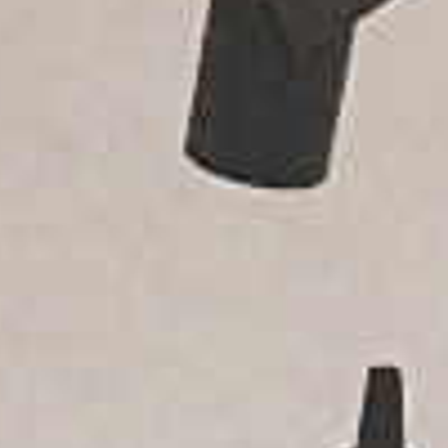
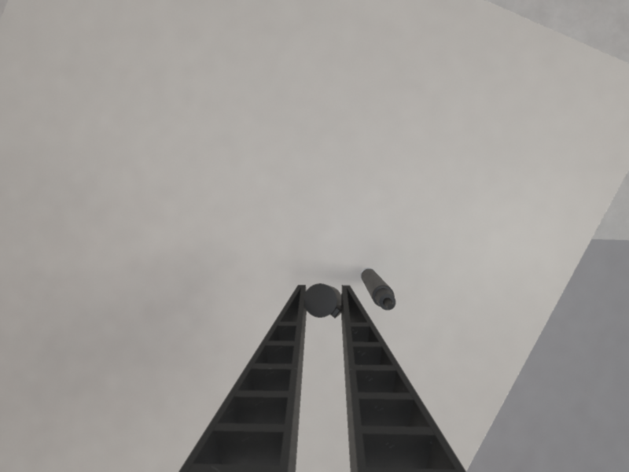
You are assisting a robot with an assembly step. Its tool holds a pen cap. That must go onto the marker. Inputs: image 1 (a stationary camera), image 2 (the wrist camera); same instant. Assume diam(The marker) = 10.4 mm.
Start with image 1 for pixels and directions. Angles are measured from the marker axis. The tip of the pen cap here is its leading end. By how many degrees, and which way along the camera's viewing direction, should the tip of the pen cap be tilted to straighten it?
10° away from the camera

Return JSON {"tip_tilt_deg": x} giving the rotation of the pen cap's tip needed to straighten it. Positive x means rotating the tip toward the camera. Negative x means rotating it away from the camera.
{"tip_tilt_deg": -10}

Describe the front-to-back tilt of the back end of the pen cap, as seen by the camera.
Leaning away from the camera

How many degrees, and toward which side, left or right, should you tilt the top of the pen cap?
7 degrees, left

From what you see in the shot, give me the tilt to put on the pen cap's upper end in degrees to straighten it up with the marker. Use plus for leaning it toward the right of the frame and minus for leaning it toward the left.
-7°

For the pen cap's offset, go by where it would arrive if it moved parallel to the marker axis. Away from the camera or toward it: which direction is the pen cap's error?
Away from the camera.

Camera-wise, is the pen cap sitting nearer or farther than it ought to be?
farther

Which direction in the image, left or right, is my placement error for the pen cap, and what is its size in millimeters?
Left, 13.2 mm
